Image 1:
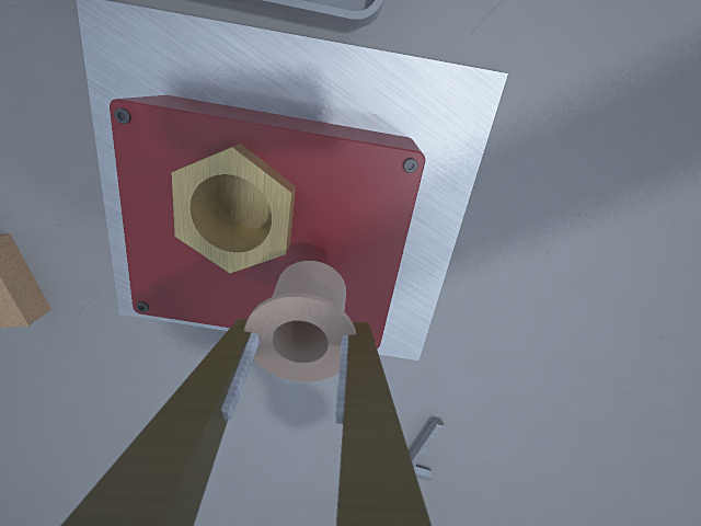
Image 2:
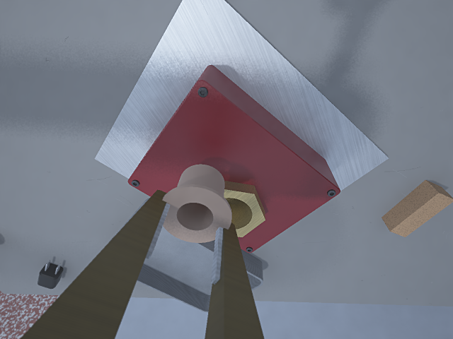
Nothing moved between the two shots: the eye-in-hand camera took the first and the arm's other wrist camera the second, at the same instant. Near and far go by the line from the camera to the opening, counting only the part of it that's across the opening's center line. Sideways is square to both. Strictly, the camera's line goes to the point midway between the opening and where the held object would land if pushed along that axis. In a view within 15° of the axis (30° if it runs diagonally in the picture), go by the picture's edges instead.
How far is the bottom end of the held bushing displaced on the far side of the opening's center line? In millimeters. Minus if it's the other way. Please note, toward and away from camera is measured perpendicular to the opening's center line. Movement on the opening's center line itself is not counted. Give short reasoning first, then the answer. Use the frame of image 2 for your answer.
Image 2: leading end at (202, 183), opening at (230, 214)
Image 1: leading end at (311, 290), opening at (231, 215)
Let g be the gap along the axis, d the offset away from image 2's camera, and s the offset to the right in image 2
s ≈ -20.6 mm
In image 2 it looks -16.2 mm out along the axis: 0.71 g + 0.7 d + 0.06 s = -16.2
In image 1 it looks 40.1 mm across the axis (down is positive): -0.93 d - 0.36 s = 40.1
Solving: g = 13.6 mm, d = -35.1 mm
=> -35.1
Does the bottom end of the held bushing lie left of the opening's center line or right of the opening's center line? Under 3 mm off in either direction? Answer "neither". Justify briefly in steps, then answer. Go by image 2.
Leading end at (202, 183), opening at (230, 214)
Gap along the axis ≈ 13.3 mm
Pushed straight in, it lands at (205, 170)
Its miss has a component of 30.7 px left
Scale that way ≈ 1.49 px/mm
Offset = 30.7 / 1.49 = 20.6 mm
=> left
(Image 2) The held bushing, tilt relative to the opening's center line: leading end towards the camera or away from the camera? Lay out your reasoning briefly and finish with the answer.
If it were straight, the held bushing would be seen about 39° from end-on
It's seen about 35° from end-on
Its back end leans 39 - 35 = 4° towards the camera, so its leading end points away from the camera
=> away
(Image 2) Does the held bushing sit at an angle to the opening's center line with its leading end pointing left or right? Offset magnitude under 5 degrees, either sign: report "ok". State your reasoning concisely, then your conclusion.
Leading end at (202, 183)
20 mm back along its center line: (197, 205)
If it were straight, that would be at (196, 207)
The difference has a component of 1.0 px right
At about 1.94 px/mm, that's 1.0 / 1.94 = 0.5 mm
Its back end leans asin(0.5 / 20) = 1° that way, so its leading end points left
=> ok
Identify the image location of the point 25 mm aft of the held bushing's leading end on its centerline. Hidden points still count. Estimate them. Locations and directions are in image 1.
(302, 334)
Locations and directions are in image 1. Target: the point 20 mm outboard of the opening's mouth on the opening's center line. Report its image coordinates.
(211, 234)
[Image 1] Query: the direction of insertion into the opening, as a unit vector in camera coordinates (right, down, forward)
[0.04, -0.44, 0.90]
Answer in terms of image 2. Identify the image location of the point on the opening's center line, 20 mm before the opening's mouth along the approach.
(228, 236)
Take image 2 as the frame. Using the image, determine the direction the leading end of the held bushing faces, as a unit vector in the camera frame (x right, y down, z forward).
[0.04, -0.51, 0.86]
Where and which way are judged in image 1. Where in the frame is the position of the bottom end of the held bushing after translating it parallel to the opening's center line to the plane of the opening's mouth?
(316, 274)
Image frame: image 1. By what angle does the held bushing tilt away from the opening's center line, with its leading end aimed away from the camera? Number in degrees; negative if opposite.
-4
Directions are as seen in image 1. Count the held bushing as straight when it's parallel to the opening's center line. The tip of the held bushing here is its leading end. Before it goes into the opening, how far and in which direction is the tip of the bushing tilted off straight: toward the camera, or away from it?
4° toward the camera
